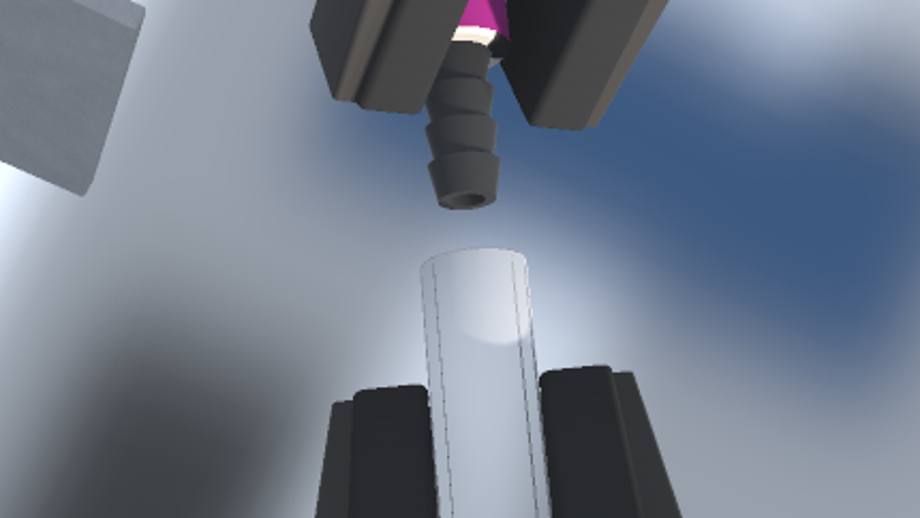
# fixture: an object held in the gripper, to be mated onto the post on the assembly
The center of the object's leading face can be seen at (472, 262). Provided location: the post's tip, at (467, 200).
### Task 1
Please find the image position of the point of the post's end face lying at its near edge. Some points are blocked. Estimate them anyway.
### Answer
(466, 190)
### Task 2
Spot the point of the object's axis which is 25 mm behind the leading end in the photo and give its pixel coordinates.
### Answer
(493, 496)
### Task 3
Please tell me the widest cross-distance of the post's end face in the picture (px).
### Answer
58 px
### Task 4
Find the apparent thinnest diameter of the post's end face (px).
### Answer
19 px
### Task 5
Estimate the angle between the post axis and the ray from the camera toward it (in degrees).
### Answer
71°
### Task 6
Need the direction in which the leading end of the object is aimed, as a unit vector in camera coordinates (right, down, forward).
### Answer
[-0.11, -0.91, 0.40]
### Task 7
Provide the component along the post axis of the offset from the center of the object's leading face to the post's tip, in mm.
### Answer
7 mm
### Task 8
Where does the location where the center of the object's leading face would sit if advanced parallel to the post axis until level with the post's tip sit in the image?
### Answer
(467, 200)
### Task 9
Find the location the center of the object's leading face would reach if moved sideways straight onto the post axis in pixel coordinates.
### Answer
(472, 262)
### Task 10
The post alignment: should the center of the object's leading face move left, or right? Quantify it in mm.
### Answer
0 mm
